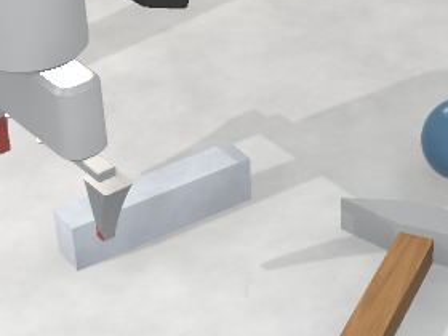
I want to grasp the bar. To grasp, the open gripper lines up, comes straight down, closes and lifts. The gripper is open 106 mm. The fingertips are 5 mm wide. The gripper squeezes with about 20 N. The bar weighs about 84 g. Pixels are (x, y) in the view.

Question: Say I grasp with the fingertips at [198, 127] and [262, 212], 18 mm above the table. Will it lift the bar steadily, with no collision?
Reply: Yes.
